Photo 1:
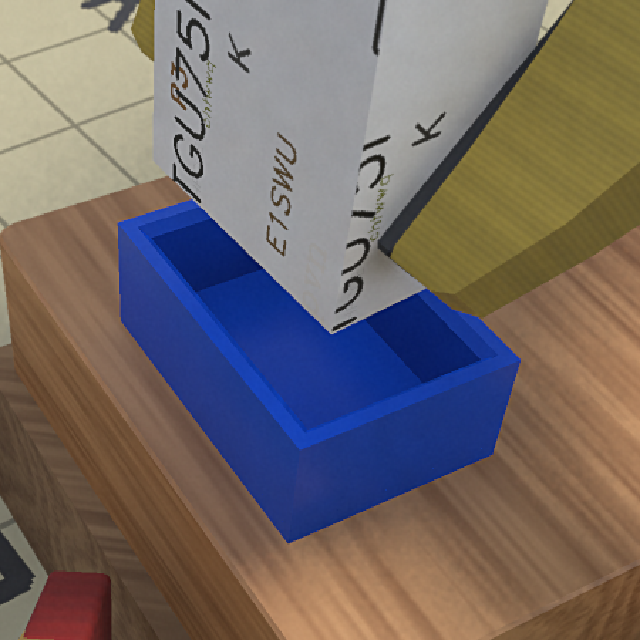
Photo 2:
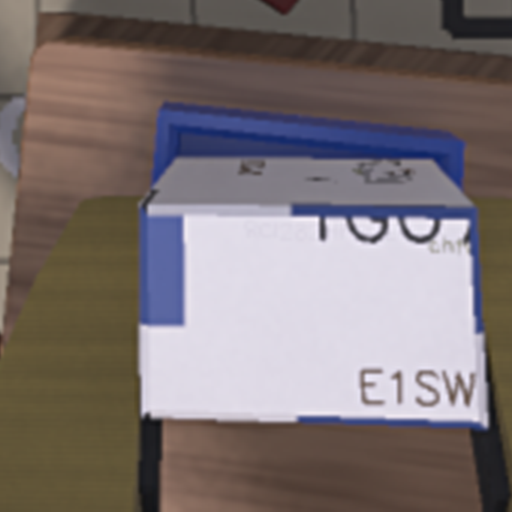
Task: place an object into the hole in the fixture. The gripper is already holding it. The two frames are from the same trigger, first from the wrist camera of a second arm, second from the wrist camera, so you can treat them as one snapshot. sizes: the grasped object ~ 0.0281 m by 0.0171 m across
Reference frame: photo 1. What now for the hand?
Twist the object 5.8 deg clockwise, as seen from its rear end. Then push it straight in.
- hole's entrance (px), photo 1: [311, 288]
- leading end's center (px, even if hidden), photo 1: [309, 217]
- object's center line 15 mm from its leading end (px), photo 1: [327, 80]
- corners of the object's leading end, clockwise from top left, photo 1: [163, 168], [289, 119], [461, 269], [331, 332]
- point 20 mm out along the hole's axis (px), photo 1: [331, 117]
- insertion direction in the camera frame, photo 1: [-0.05, 0.63, 0.77]
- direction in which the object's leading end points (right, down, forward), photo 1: [-0.07, 0.61, 0.79]
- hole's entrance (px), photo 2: [301, 235]
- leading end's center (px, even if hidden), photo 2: [304, 237]
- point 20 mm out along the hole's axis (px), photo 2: [310, 269]
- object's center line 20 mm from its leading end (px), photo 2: [306, 272]
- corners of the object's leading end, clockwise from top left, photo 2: [184, 164], [423, 166], [430, 313], [186, 307]
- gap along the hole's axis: 0.95 cm
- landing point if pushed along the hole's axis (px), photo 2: [301, 223]
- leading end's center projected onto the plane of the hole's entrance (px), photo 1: [300, 293]

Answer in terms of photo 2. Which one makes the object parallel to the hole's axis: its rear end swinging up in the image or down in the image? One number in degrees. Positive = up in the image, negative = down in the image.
-0.3

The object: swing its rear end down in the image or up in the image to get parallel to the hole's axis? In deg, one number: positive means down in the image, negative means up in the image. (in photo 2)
0.3

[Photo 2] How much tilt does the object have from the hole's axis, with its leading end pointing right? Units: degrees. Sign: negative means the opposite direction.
2.1

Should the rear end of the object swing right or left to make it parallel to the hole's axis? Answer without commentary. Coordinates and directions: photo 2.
right
